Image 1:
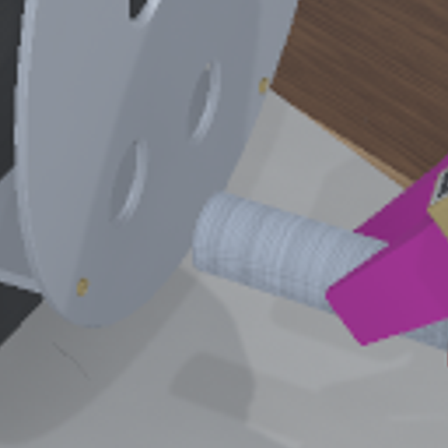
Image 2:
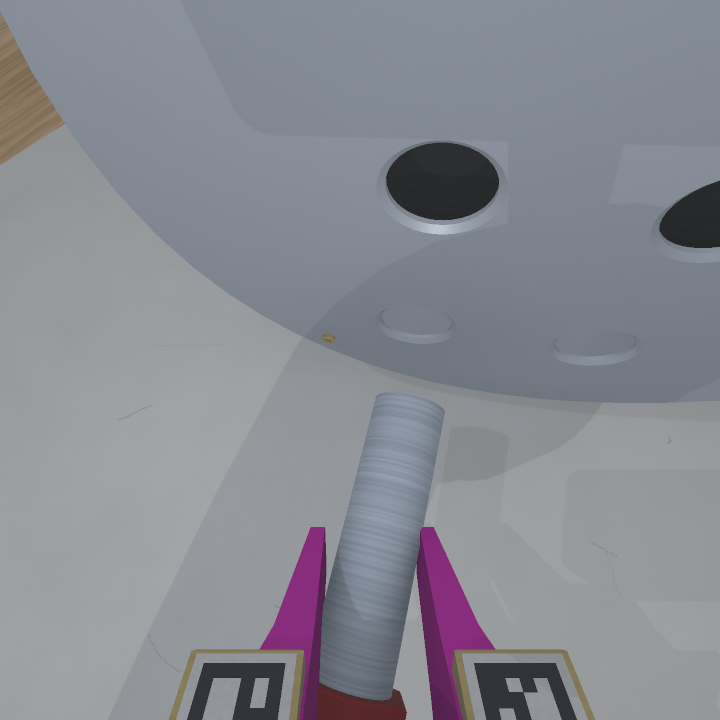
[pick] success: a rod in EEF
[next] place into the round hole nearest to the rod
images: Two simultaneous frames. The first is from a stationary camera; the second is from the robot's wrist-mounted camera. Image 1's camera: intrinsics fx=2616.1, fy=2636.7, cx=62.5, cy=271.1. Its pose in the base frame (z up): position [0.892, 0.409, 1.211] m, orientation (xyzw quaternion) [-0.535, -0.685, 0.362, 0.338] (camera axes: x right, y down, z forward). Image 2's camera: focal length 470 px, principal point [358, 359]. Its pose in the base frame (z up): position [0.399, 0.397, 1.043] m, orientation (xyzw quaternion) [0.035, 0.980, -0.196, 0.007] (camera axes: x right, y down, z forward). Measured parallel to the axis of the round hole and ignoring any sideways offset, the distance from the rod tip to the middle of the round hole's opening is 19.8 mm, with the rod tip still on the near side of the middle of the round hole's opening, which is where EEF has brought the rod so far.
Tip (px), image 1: [210, 230]
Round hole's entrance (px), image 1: [129, 183]
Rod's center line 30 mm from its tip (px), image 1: [333, 269]
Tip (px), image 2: [409, 406]
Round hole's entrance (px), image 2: [415, 326]
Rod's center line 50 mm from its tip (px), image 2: [362, 618]
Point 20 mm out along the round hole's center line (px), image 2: [406, 398]
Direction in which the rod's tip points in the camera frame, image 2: [0.25, -0.89, 0.39]
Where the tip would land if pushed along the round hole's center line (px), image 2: [418, 337]
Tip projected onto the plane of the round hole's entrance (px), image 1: [128, 207]
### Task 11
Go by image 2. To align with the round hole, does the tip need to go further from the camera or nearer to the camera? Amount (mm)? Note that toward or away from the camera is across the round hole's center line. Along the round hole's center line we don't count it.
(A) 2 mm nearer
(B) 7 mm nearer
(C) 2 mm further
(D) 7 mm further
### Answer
B
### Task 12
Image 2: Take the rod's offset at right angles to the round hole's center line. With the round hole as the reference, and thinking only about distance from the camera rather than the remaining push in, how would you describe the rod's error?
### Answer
Further from the camera than the target
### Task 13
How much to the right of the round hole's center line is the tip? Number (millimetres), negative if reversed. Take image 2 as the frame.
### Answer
1
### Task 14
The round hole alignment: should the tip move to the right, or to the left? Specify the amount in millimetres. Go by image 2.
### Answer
Left, 1 mm
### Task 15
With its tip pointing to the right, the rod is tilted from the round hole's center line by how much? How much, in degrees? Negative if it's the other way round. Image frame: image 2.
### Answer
5
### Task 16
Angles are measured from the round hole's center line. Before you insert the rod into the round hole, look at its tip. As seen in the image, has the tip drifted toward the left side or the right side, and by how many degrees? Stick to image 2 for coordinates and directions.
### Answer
The right side, 5 degrees
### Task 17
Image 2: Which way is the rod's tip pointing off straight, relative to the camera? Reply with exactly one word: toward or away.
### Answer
away
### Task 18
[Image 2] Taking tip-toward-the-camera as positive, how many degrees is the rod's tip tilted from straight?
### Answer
-2 degrees
